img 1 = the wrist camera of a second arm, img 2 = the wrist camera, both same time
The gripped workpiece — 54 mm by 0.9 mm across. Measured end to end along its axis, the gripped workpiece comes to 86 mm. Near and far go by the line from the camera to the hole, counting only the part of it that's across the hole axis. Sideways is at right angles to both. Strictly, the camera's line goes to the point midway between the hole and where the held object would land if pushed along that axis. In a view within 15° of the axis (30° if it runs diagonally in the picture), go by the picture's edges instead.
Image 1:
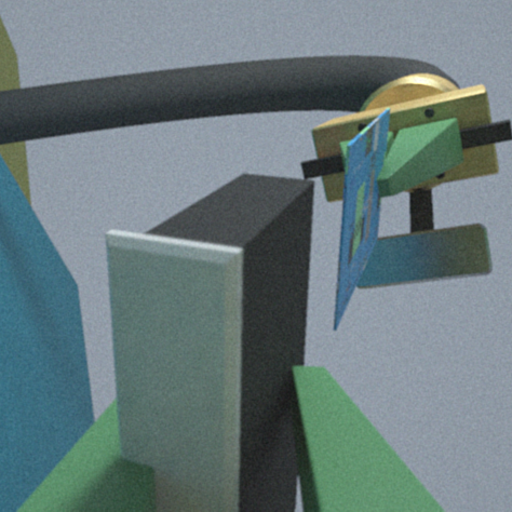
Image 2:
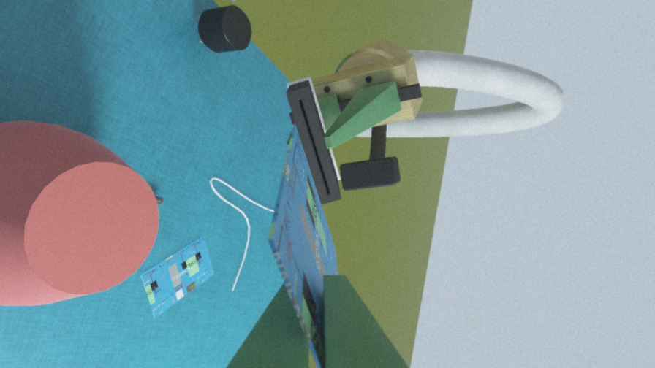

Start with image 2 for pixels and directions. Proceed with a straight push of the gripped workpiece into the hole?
Yes. It's lined up and straight, so slide it straight in.
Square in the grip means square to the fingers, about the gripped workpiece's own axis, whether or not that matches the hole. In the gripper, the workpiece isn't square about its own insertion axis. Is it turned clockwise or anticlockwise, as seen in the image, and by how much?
anticlockwise, 16.3°
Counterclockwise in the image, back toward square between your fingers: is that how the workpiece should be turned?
No
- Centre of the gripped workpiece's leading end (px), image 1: [341, 243]
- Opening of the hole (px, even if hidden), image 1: [272, 354]
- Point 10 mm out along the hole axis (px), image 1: [287, 329]
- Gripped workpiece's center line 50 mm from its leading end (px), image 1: [369, 197]
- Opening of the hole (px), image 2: [315, 148]
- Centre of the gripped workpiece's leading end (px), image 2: [315, 191]
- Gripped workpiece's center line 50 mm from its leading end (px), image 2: [316, 259]
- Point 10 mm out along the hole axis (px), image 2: [315, 154]
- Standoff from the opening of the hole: 62.0 mm
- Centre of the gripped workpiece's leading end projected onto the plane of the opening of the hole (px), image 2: [315, 149]
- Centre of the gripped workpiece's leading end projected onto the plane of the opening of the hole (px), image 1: [272, 354]
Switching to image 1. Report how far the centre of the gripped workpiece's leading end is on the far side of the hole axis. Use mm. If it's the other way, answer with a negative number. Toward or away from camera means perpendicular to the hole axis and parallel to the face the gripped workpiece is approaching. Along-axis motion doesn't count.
-0.1
